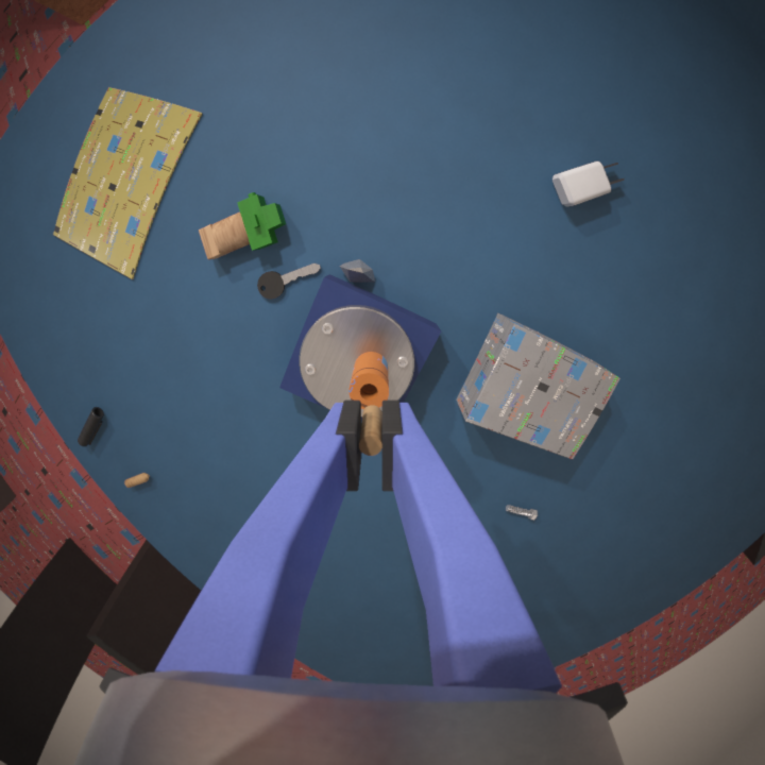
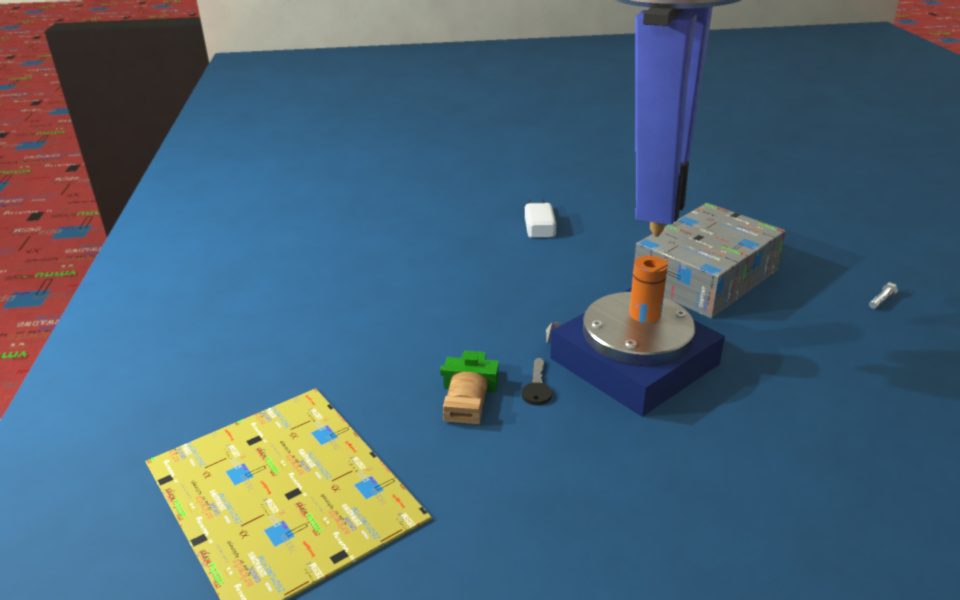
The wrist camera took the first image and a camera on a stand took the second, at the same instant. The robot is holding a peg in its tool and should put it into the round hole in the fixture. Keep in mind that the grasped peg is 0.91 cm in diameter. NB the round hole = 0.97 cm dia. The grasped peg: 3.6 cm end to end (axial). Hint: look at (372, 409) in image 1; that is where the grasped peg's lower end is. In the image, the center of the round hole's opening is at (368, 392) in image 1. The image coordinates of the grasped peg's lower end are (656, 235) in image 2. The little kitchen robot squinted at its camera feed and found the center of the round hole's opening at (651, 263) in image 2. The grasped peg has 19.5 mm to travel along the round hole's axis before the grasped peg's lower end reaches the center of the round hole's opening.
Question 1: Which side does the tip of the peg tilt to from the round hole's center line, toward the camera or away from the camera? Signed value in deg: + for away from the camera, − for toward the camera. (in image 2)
0
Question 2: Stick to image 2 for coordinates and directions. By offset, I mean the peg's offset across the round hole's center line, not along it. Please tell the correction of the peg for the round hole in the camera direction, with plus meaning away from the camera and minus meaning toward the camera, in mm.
-2.3 mm
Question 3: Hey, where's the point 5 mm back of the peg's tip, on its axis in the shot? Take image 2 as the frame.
(657, 228)
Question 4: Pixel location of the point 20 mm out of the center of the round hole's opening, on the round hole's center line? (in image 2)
(654, 236)
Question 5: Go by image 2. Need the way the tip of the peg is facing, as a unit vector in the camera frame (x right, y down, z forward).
[0.04, 0.85, 0.53]
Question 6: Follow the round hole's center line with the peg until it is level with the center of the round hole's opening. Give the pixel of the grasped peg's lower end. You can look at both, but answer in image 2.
(653, 262)
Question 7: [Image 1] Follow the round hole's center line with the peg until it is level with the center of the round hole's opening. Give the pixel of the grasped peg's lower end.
(373, 393)
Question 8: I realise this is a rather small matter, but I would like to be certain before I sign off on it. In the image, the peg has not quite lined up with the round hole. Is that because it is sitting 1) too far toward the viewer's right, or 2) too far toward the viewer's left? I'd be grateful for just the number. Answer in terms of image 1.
1
